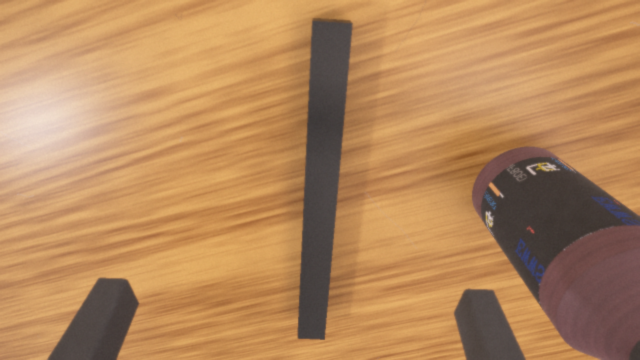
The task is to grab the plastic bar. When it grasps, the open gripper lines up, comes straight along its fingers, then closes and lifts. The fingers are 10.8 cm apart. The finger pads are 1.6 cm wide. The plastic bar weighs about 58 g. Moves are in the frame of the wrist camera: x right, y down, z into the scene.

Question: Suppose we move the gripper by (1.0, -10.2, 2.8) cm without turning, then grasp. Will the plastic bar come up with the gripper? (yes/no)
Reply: no

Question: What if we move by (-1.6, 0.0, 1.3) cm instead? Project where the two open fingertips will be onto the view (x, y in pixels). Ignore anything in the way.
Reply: (106, 283) and (402, 292)

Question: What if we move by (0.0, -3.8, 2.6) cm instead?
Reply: (164, 177) and (435, 186)

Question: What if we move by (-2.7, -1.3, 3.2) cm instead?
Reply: (106, 237) and (367, 245)
